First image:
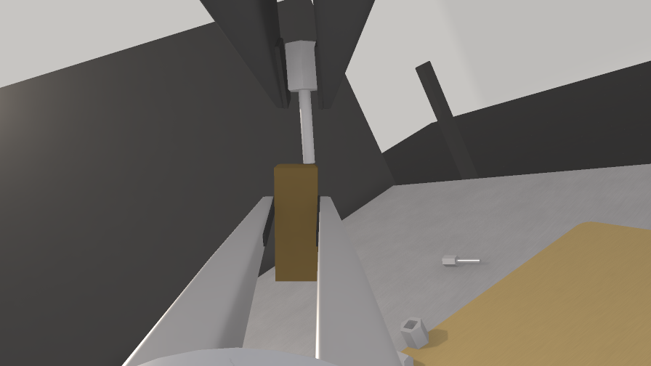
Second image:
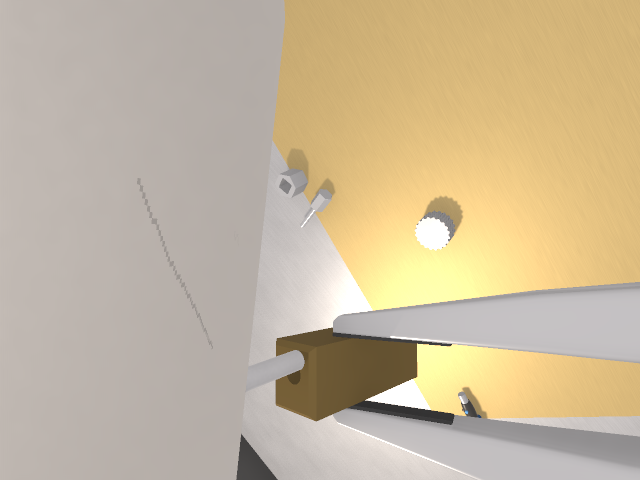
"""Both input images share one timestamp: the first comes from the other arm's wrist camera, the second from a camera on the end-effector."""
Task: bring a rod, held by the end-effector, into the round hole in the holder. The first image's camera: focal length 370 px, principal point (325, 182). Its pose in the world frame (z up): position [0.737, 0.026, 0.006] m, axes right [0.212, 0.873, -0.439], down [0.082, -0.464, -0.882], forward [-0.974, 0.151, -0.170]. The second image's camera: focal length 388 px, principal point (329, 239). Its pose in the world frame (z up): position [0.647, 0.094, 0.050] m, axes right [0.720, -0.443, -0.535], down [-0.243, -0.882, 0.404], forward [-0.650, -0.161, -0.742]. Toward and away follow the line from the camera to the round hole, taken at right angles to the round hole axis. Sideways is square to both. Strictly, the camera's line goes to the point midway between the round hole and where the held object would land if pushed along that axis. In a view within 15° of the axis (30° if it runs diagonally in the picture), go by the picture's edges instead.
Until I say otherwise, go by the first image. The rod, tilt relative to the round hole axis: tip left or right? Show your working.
Tip at (309, 163)
50 mm back along its center line: (302, 55)
If it were straight, that would be at (308, 57)
The difference has a component of 6.7 px left
At about 2.15 px/mm, that's 6.7 / 2.15 = 3.1 mm
Its tail end leans asin(3.1 / 50) = 4° that way, so its tip points right
Final answer: Right
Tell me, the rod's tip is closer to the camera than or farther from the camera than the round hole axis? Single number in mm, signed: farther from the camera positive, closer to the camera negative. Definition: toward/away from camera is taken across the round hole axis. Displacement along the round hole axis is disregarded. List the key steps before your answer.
The first image: tip at (309, 163), round hole at (300, 164)
The second image: tip at (297, 359), round hole at (293, 374)
Let g be the gap along the axis, d the offset away from the first image's camera, and s the offset to the right in the first image
s ≈ 4.4 mm
In the first image it looks 0.3 mm out along the axis: 1.0 g + 0.03 d = 0.3
In the second image it looks -2.1 mm out along the axis: 0.76 g + 0.61 d - 0.2 s = -2.1
Solving: g = 0.4 mm, d = -2.5 mm
Final answer: -2.5
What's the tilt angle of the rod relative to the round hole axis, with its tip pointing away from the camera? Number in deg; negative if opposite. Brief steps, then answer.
Tip at (309, 163)
50 mm back along its center line: (302, 55)
If it were straight, that would be at (308, 57)
The difference has a component of 1.7 px closer to the camera
At about 0.55 px/mm, that's 1.7 / 0.55 = 3.1 mm
Its tail end leans asin(3.1 / 50) = 4° that way, so its tip points farther from the camera
Final answer: 4
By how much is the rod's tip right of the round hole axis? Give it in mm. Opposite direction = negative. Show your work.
Tip at (309, 163), round hole at (300, 164)
Gap along the axis ≈ 0.4 mm
Pushed straight in, it lands at (309, 164)
Its miss has a component of 9.0 px right
Scale that way ≈ 2.07 px/mm
Offset = 9.0 / 2.07 = 4.3 mm
Final answer: 4.3
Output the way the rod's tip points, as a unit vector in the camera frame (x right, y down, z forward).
[0.06, 0.99, 0.15]
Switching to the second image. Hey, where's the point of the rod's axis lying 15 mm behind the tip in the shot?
(257, 375)
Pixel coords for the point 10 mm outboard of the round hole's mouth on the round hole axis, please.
(265, 382)
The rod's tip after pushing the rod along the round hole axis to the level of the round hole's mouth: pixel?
(298, 359)
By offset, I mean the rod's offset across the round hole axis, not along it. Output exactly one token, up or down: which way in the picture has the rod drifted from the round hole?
up
